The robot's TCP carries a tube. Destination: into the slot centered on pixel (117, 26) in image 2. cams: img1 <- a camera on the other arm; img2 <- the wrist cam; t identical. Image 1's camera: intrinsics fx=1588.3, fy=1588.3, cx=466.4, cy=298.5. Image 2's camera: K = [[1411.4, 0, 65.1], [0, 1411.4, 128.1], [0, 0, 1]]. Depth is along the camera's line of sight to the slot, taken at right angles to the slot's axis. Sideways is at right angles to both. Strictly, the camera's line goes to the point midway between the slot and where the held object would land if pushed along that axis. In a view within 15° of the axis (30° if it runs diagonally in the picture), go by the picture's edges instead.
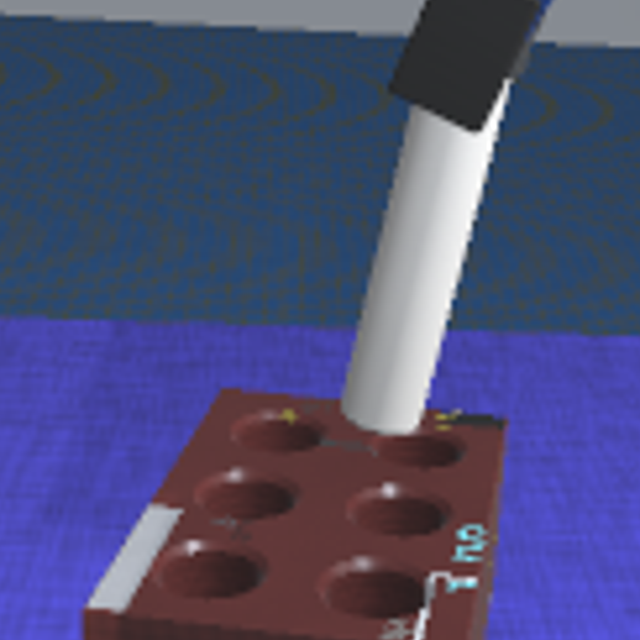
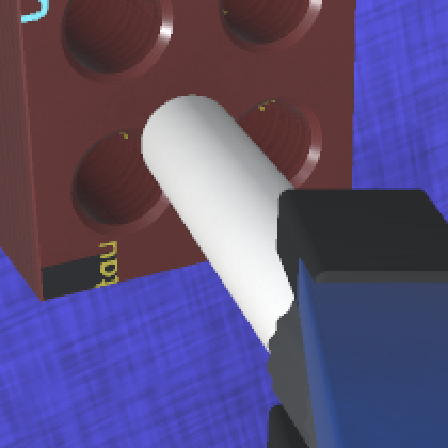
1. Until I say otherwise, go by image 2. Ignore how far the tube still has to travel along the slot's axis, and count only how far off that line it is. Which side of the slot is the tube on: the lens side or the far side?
the far side

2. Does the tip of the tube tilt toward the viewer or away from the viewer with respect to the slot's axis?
away

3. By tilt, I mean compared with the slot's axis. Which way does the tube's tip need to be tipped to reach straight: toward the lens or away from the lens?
Toward the lens, by 9.3°.
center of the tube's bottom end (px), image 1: (379, 416)
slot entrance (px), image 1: (399, 510)
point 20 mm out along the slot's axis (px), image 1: (406, 409)
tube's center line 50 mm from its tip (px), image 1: (440, 174)
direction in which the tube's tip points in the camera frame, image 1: [-0.24, 0.89, 0.39]
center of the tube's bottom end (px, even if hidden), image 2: (186, 138)
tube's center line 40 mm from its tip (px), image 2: (262, 238)
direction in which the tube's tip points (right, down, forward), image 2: [-0.18, -0.33, 0.93]
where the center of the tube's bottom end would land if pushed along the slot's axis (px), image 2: (160, 116)
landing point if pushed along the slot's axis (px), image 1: (376, 465)
